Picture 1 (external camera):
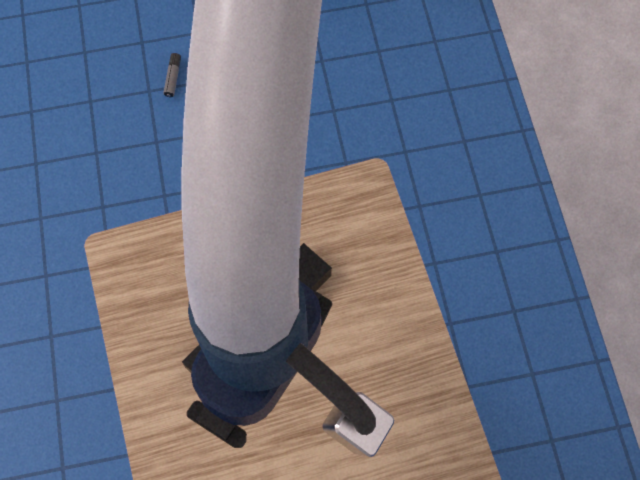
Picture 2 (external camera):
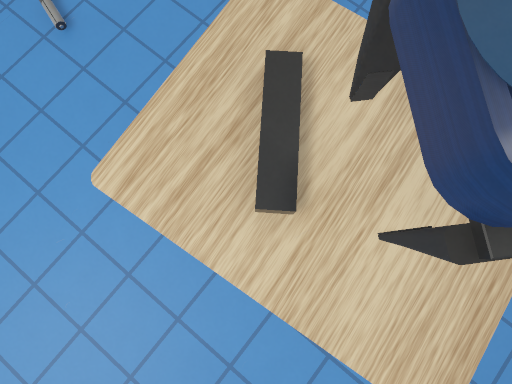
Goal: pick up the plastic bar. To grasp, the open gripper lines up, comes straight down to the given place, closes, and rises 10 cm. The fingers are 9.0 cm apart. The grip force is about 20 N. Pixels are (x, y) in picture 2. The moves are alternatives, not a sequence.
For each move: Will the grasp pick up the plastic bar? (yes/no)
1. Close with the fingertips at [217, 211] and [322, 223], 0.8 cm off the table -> yes
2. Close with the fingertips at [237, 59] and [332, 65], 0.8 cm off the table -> yes
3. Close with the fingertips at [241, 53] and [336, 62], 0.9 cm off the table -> yes
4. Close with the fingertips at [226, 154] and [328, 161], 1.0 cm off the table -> yes
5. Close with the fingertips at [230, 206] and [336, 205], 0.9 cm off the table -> yes
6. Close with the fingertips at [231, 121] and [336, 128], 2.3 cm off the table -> no
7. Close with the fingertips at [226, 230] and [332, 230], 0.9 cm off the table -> no
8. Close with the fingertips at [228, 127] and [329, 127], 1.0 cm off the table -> yes
